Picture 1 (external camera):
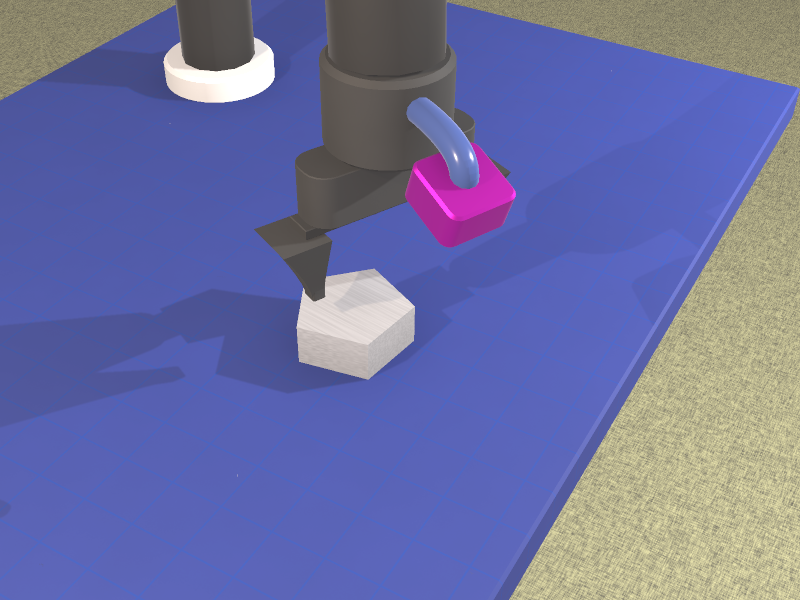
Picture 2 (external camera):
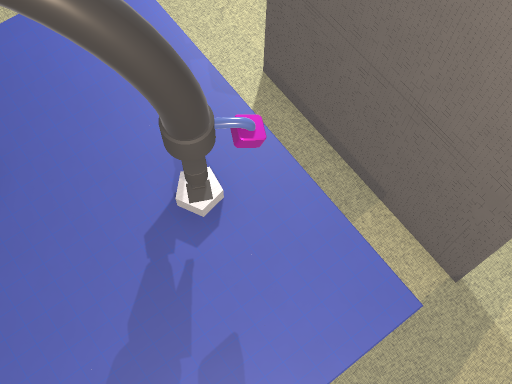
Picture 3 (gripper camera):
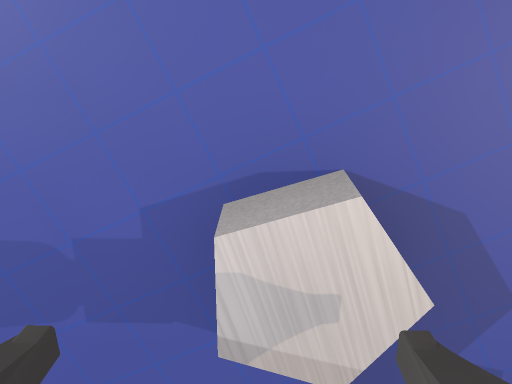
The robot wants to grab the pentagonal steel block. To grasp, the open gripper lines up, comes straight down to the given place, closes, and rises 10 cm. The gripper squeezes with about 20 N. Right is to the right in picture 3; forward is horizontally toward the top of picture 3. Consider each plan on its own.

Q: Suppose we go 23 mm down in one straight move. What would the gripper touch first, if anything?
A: The pentagonal steel block

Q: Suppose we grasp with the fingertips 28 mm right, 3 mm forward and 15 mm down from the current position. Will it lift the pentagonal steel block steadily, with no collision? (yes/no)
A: no

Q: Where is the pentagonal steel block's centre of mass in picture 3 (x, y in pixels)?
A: (308, 279)

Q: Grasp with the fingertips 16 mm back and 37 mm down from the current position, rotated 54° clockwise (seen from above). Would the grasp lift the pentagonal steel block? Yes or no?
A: No

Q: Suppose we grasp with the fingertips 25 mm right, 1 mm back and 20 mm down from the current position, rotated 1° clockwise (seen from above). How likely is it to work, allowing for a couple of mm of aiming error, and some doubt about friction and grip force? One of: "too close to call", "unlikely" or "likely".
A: too close to call

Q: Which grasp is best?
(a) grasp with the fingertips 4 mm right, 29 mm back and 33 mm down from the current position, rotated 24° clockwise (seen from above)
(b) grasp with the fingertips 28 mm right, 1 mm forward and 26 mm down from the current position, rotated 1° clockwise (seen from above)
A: (b)
